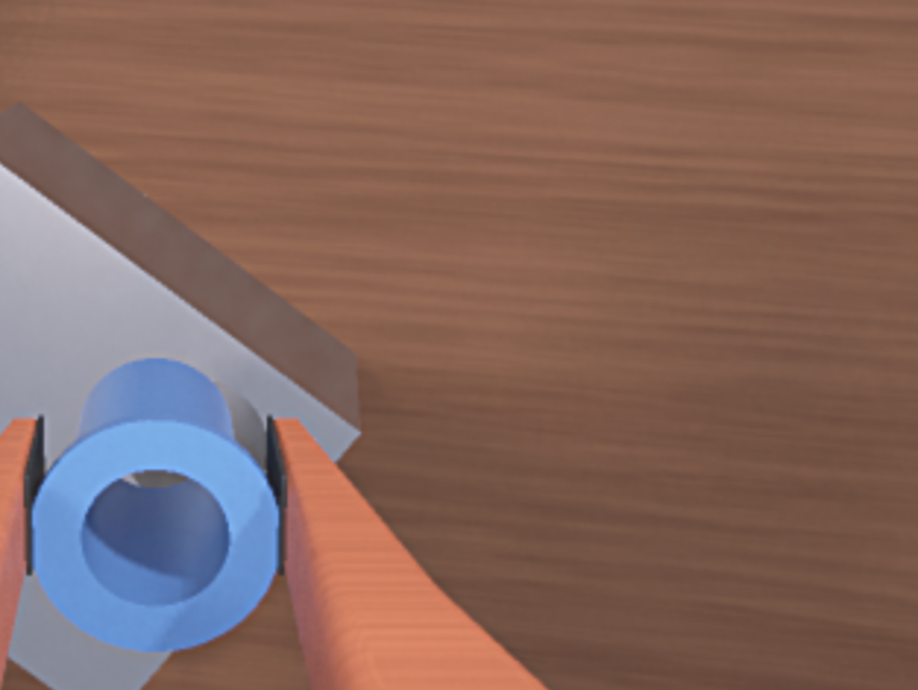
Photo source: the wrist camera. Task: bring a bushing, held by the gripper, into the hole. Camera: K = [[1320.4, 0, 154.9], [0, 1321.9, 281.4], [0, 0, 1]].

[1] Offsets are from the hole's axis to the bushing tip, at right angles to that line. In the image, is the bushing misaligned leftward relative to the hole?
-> Yes
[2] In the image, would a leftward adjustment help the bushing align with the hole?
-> No
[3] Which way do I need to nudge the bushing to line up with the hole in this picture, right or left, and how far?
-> Right, 6 mm
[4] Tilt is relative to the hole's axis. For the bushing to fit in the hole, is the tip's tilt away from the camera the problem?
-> Yes
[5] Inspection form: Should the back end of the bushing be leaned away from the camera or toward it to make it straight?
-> The back end should be leaned 2° away from the camera.
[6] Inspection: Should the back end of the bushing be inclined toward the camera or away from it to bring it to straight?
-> The back end should be inclined 2° away from the camera.
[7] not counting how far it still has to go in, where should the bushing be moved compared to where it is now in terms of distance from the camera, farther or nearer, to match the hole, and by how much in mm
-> farther, 18 mm
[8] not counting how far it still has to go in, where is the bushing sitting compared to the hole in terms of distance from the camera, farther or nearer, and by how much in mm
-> nearer, 18 mm
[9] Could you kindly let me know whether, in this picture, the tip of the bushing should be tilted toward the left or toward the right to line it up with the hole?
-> The tip should be tilted toward the right.
